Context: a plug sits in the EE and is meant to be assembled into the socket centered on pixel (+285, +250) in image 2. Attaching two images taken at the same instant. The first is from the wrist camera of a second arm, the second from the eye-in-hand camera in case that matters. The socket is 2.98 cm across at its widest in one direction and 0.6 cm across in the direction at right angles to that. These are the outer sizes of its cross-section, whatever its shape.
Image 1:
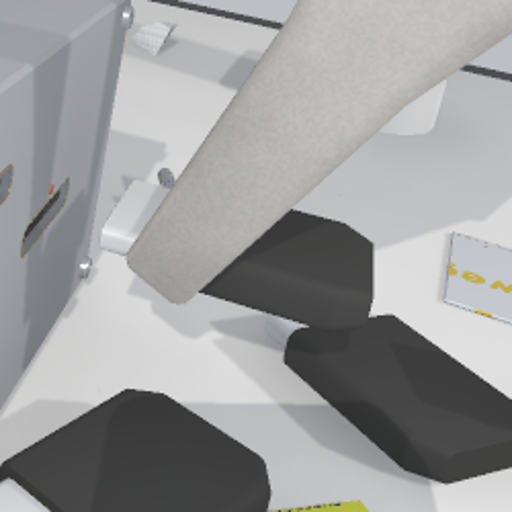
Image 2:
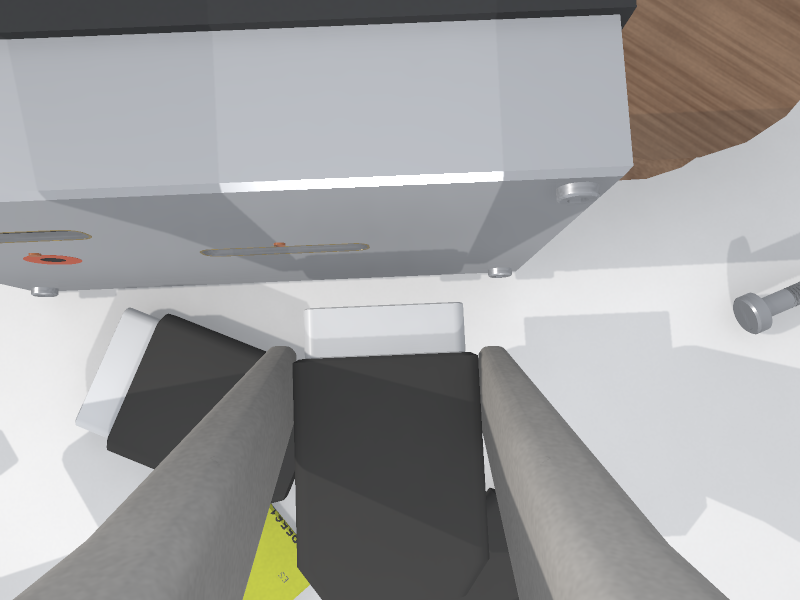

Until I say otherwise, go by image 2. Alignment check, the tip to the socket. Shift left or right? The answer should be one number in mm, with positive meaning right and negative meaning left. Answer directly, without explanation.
-17.6

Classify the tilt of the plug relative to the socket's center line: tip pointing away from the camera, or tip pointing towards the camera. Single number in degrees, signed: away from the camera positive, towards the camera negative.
0.0

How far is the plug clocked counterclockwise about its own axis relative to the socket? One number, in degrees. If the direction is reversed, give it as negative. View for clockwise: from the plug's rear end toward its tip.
0.0

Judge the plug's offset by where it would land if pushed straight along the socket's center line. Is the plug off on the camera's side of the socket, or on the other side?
the other side

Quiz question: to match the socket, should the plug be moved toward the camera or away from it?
Toward it

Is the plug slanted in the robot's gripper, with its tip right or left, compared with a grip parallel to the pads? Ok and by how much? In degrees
2.5° left
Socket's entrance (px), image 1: (46, 215)
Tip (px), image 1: (117, 211)
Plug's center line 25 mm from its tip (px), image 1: (235, 245)
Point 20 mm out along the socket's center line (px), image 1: (144, 243)
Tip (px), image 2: (383, 306)
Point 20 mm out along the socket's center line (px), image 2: (288, 360)
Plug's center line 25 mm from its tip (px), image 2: (388, 443)
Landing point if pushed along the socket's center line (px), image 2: (381, 249)
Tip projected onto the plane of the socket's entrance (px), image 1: (69, 198)
